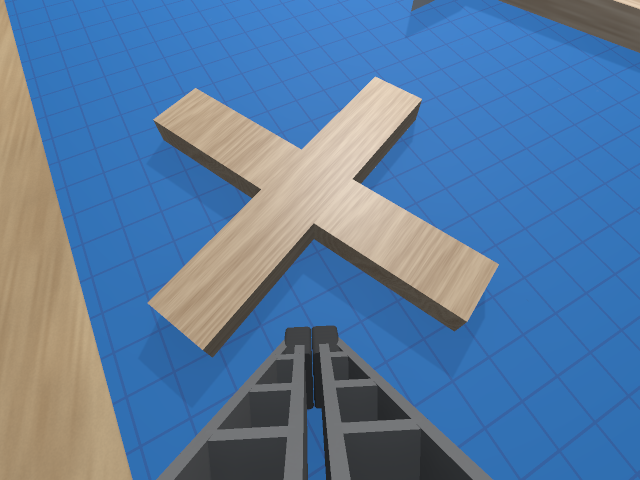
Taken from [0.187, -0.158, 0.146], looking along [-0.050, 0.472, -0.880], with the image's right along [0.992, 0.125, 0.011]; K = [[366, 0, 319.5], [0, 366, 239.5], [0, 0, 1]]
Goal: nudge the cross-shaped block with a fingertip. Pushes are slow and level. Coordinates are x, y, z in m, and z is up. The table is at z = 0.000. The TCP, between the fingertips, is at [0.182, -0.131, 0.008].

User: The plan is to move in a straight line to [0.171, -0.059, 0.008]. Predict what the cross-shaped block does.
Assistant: It slides along with almost no turn.

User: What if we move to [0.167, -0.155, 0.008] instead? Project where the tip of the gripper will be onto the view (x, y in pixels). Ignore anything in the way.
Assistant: [259, 418]
